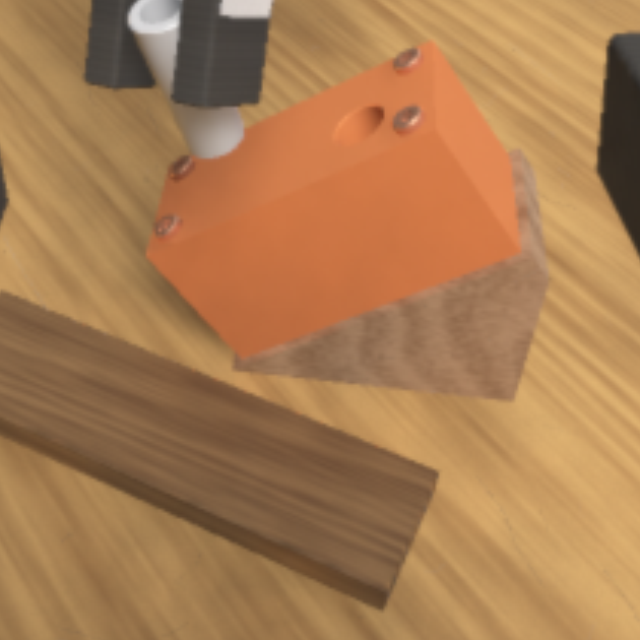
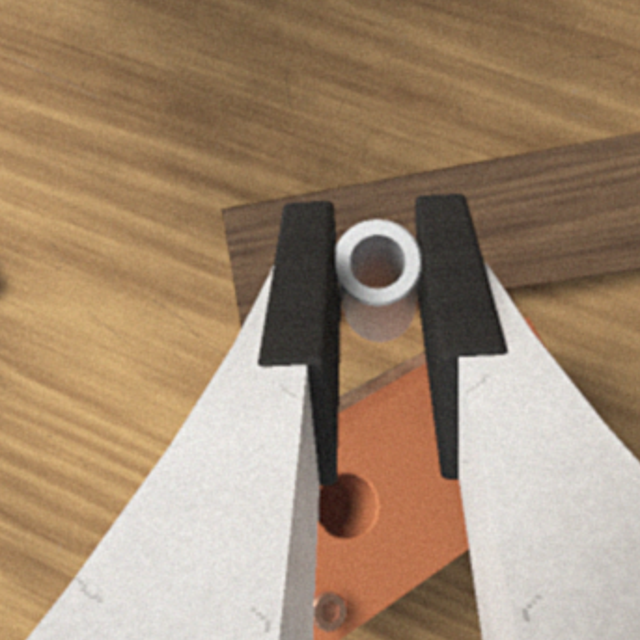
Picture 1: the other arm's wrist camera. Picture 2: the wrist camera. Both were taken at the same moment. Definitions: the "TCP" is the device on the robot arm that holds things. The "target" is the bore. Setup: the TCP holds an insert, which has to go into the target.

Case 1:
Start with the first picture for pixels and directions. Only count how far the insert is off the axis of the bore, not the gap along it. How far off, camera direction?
20.5 mm too close to the camera.
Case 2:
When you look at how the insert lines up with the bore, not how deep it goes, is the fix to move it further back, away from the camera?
Yes
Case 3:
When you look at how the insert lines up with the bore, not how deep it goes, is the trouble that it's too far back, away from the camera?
No
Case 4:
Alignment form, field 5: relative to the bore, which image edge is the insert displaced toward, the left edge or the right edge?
Left edge
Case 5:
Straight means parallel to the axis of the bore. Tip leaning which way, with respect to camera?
Away from the camera.
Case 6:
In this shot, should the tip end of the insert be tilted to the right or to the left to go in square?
It should be tilted to the right.
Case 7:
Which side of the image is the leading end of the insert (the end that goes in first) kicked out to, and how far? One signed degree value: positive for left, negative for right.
13°
